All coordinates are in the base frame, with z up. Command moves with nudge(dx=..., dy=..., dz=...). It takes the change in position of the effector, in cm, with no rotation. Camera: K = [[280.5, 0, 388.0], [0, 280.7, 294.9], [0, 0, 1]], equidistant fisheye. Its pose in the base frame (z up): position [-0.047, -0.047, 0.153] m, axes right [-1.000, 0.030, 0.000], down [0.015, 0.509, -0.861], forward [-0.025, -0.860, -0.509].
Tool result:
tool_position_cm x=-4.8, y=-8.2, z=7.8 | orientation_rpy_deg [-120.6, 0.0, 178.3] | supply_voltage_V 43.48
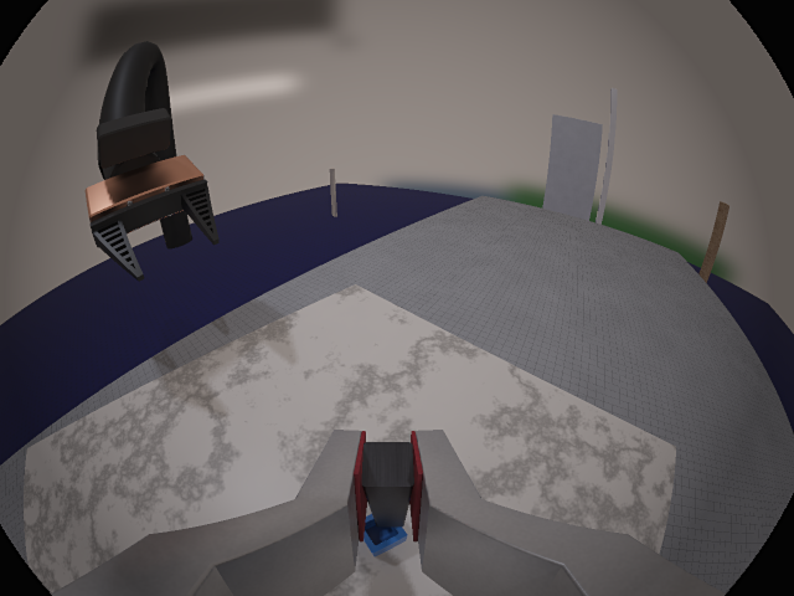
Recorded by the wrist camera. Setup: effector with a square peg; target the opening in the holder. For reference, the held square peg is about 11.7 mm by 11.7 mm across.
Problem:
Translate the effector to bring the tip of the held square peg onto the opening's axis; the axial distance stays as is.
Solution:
nudge(dx=0.4, dy=0.5, dz=0.0)
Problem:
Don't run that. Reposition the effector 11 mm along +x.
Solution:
nudge(dx=1.1, dy=0.0, dz=0.0)
